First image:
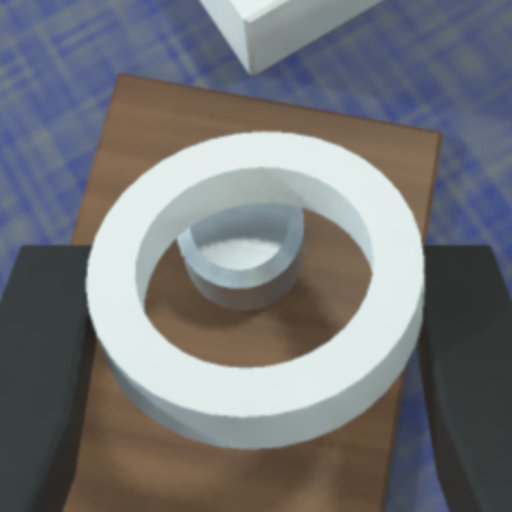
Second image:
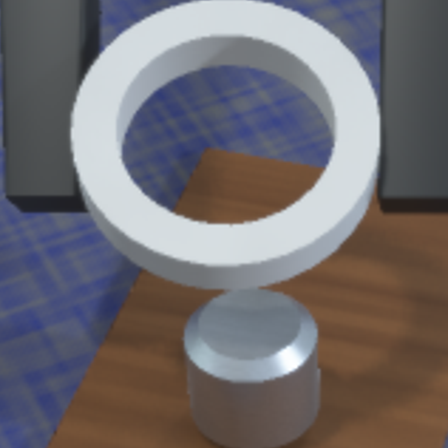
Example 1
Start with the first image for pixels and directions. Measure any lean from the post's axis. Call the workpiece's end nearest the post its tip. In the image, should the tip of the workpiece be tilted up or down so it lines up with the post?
up

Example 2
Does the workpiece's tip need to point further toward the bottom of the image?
No

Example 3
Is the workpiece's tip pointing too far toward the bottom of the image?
Yes

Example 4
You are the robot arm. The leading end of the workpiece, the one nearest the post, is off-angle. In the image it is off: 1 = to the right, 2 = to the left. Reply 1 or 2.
1

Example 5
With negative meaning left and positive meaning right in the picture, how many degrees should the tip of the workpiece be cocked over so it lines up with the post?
-3°

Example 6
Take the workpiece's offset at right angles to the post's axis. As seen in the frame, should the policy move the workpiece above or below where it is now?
Above

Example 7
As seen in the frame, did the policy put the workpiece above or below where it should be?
Below

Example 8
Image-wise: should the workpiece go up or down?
Up

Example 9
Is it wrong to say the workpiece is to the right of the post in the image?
No
